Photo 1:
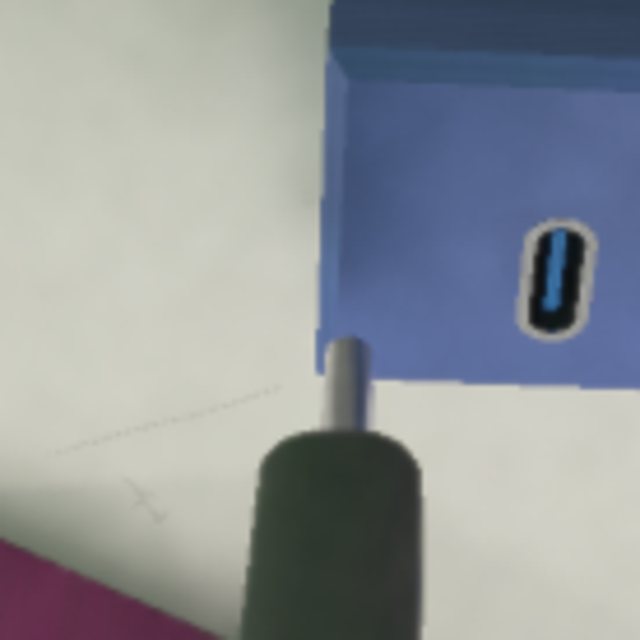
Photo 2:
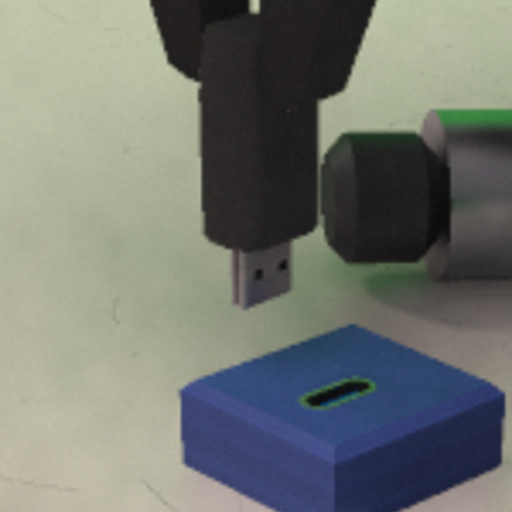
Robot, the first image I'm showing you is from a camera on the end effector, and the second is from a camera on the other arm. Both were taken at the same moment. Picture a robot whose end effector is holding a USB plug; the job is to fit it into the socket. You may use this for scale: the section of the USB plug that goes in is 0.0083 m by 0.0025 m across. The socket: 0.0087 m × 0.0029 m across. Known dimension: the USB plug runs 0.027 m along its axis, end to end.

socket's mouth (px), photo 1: (556,280)
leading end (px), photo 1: (351,385)
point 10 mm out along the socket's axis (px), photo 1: (565,438)
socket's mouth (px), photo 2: (337,393)
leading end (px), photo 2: (262,297)
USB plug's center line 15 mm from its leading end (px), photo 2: (260,154)
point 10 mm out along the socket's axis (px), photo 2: (339,302)
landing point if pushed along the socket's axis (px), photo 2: (262,361)
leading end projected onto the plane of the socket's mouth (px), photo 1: (358,276)
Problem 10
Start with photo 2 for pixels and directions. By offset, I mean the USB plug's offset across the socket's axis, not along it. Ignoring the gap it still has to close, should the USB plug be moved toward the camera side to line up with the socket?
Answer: Yes
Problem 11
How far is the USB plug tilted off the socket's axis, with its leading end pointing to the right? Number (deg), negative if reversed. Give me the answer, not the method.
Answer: 0.2
